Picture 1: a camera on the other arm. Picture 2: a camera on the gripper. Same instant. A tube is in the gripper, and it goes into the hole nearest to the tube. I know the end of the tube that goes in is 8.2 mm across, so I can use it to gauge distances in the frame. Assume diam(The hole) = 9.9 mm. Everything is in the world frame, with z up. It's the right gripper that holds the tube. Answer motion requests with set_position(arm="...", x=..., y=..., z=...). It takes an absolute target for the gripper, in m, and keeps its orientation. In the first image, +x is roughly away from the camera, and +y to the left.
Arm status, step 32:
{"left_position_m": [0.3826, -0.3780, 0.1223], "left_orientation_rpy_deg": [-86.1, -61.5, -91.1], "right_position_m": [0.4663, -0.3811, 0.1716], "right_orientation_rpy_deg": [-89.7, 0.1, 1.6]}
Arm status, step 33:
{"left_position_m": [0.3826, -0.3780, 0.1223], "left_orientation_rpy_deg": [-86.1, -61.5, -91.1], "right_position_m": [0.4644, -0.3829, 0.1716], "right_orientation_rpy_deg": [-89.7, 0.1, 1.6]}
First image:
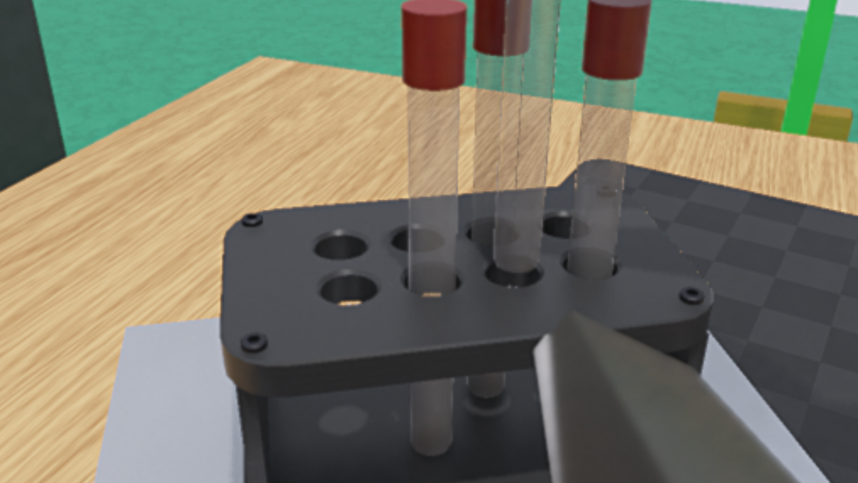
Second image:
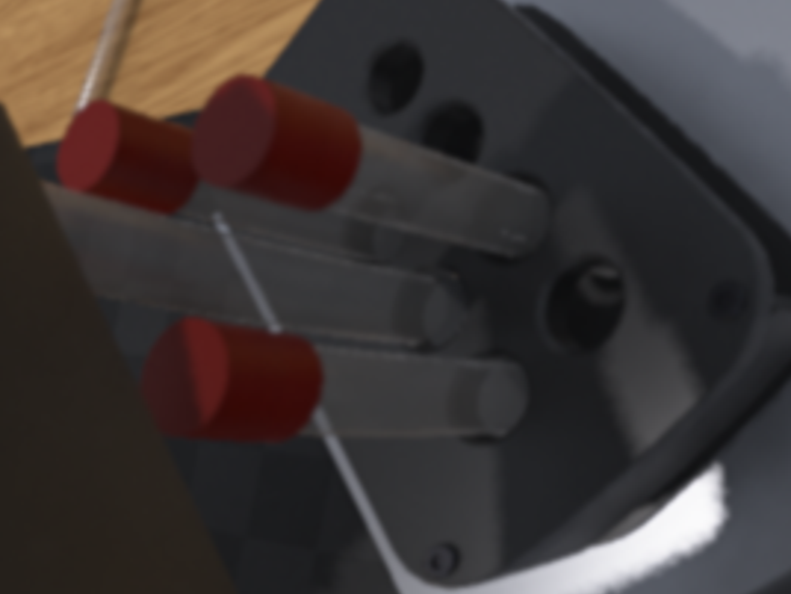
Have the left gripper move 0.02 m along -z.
set_position(arm="left", x=0.3826, y=-0.3780, z=0.1023)

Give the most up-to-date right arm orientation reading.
[-89.7, 0.1, 1.6]

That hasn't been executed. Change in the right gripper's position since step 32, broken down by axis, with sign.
[-0.0019, -0.0018, 0.0000]

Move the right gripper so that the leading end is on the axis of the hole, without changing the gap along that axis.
set_position(arm="right", x=0.4644, y=-0.3824, z=0.1716)
